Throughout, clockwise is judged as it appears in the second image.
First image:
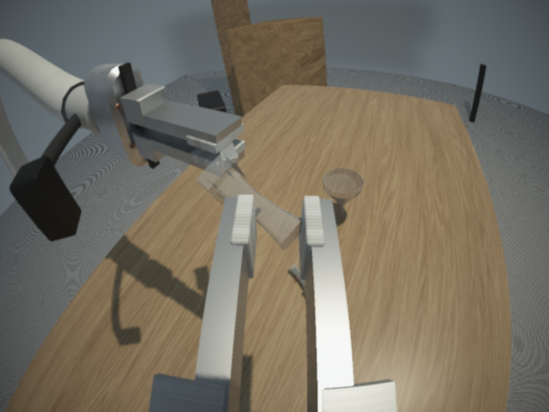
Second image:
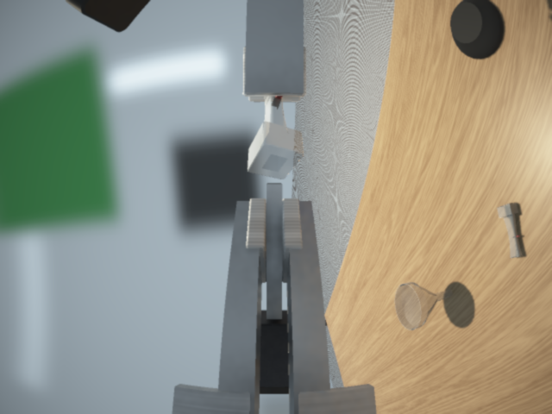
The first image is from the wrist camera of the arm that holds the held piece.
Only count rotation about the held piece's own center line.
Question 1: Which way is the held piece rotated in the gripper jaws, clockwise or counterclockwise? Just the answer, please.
clockwise
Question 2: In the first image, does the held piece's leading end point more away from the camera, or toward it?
away
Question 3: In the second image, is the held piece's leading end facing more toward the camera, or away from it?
toward
